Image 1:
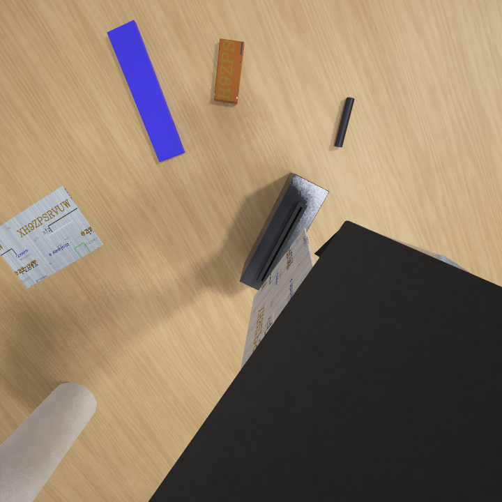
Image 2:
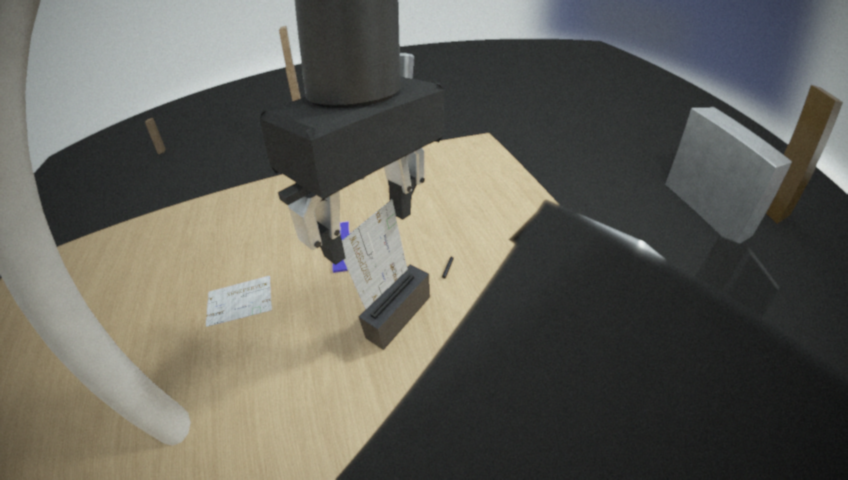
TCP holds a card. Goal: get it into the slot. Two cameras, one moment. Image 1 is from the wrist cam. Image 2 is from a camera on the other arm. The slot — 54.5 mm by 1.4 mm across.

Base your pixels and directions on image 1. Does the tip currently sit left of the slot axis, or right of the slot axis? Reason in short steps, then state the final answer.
Tip at (278, 264), slot at (280, 245)
Gap along the axis ≈ 16.4 mm
Pushed straight in, it lands at (277, 256)
Its miss has a component of 4.5 px left
Scale that way ≈ 1.57 px/mm
Offset = 4.5 / 1.57 = 2.9 mm
=> Left
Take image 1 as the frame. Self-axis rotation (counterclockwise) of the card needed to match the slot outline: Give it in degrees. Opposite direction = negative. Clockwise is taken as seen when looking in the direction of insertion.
+6
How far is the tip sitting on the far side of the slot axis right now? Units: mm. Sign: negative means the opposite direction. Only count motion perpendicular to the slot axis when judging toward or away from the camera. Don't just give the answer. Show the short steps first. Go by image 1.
Image 1: tip at (278, 264), slot at (280, 245)
Image 2: tip at (386, 288), slot at (392, 294)
Let g be the gap along the axis, d the offset away from image 1's camera, and s the offset to the right in image 1
s ≈ -2.9 mm
In image 1 it looks 10.8 mm out along the axis: 0.27 g + 0.96 d + 0.03 s = 10.8
In image 2 it looks 5.6 mm out along the axis: 0.62 g - 0.76 d - 0.18 s = 5.6
Solving: g = 16.4 mm, d = 6.7 mm
=> +6.7
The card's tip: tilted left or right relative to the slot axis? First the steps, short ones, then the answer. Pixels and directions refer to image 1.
Tip at (278, 264)
50 mm back along its center line: (275, 313)
If it were straight, that would be at (281, 303)
The difference has a component of 6.2 px left
At about 2.36 px/mm, that's 6.2 / 2.36 = 2.6 mm
Its rear end leans asin(2.6 / 50) = 3° that way, so its tip points right
=> Right
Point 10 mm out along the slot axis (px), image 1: (281, 250)
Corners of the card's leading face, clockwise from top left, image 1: (302, 229), (303, 230), (256, 296), (254, 295)
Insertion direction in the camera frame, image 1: [0.06, -0.28, 0.96]
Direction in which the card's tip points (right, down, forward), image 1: [0.10, -0.38, 0.92]
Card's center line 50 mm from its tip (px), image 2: (375, 253)
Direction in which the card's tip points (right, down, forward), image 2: [0.09, 0.66, 0.74]
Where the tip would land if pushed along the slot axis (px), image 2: (389, 299)
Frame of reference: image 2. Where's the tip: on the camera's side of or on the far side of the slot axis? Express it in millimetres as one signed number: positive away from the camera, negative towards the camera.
-5.8
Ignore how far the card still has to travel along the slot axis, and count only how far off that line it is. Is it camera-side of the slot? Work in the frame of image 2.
Yes.
